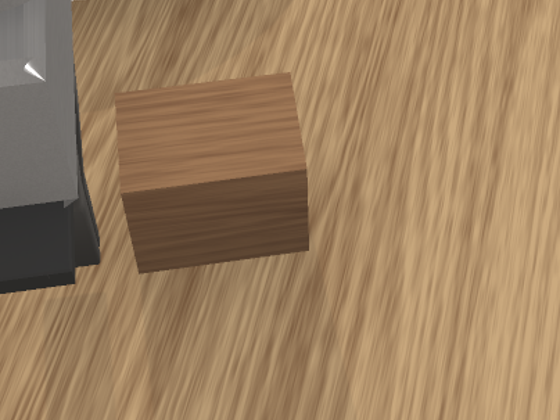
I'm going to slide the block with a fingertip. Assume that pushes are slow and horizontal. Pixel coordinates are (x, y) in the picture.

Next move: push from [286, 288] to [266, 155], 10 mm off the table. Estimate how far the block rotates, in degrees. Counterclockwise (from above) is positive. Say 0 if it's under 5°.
54
